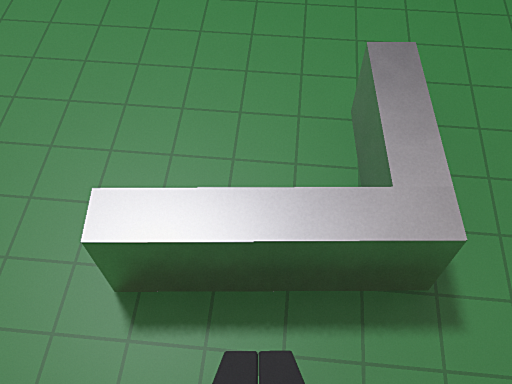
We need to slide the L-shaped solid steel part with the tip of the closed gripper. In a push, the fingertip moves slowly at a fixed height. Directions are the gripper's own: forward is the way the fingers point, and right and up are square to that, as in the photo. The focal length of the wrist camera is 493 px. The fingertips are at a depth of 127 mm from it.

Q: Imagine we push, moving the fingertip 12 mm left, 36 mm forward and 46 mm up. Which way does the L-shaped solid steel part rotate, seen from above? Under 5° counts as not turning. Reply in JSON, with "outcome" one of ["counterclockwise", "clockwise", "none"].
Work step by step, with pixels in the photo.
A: The push goes from (258, 381) to (220, 191).
In the photo, it goes mostly up.
The center of mass is at (320, 202). Projected to the push's height, it's at (318, 210).
The push's line passes left of the center of mass.
Pushing up, left of the center of mass, turns it clockwise.
Answer: {"outcome": "clockwise"}

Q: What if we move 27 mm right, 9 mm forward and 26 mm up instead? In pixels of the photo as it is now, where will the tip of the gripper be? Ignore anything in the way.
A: (356, 273)

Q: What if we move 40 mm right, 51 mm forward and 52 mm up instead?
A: (370, 168)
